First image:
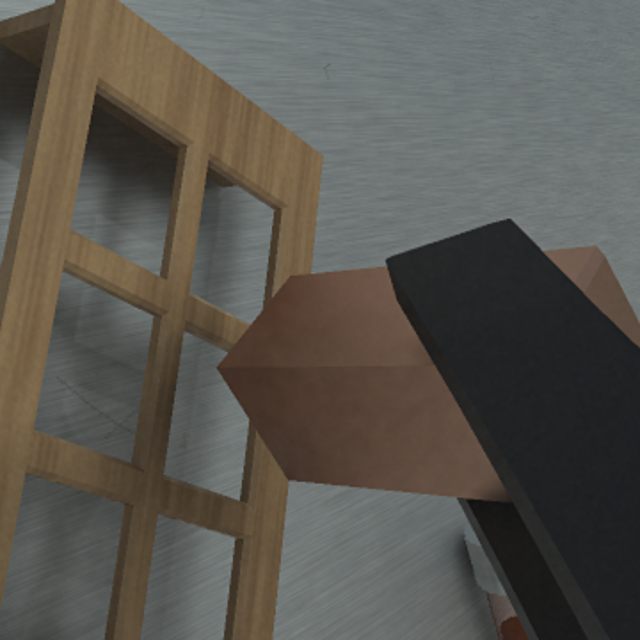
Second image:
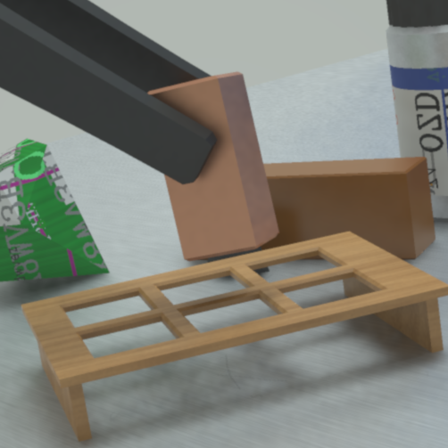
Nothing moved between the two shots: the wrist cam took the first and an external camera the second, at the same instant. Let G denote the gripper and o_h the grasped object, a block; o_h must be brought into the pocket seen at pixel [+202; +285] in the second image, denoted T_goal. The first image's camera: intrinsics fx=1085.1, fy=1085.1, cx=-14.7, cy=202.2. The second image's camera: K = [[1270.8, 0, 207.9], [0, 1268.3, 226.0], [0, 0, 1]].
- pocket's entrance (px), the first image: [106, 368]
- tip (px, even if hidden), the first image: [284, 376]
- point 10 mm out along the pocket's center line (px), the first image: [170, 368]
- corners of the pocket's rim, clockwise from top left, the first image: [67, 266], [166, 315], [143, 466], [37, 429]
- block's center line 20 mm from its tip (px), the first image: [421, 376]
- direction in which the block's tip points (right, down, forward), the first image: [-0.55, 0.13, 0.83]
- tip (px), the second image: [233, 248]
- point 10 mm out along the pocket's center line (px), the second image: [196, 247]
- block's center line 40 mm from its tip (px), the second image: [195, 85]
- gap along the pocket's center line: 13.1 mm
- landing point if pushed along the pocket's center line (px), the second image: [240, 300]
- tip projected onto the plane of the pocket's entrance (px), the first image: [200, 375]

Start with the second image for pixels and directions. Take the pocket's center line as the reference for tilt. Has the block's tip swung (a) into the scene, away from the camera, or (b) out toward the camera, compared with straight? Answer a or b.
b

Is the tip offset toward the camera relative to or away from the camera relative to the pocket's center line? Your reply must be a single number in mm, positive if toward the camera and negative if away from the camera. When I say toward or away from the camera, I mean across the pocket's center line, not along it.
17.6

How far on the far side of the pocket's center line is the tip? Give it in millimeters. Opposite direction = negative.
-17.6

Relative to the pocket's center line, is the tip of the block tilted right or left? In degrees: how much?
right, 4 deg

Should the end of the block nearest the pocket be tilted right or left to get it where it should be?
left

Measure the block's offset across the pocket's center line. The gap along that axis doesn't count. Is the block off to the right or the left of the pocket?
It's off to the right.

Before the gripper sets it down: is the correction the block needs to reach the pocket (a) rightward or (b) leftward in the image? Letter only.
b

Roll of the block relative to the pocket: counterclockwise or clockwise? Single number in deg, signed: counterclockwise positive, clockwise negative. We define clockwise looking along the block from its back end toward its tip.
-34
